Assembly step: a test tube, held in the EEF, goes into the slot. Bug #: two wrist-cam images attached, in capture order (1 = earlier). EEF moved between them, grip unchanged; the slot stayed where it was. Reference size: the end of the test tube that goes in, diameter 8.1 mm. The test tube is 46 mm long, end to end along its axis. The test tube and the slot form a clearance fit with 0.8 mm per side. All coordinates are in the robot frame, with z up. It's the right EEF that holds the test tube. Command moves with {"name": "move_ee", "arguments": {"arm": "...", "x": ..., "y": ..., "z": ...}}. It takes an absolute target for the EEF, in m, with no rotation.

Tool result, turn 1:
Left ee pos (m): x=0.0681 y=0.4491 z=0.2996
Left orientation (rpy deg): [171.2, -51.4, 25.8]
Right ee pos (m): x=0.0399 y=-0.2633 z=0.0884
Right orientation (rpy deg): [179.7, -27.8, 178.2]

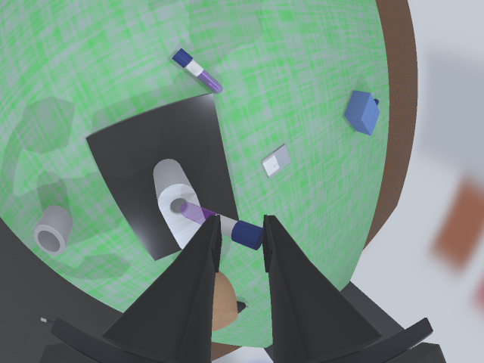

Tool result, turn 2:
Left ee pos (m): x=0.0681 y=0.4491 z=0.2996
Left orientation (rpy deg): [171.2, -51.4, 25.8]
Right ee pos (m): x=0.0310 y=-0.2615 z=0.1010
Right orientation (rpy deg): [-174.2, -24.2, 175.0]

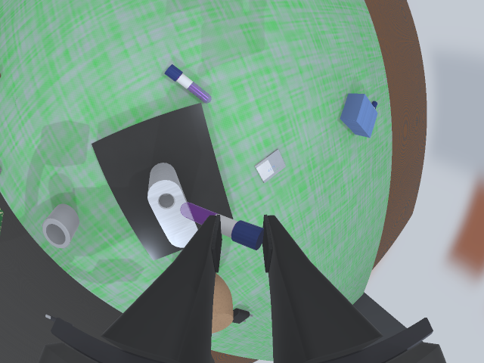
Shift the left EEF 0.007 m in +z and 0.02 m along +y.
{"name": "move_ee", "arguments": {"arm": "left", "x": 0.0681, "y": 0.4691, "z": 0.3066}}

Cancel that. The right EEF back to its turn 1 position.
{"name": "move_ee", "arguments": {"arm": "right", "x": 0.0399, "y": -0.2633, "z": 0.0884}}
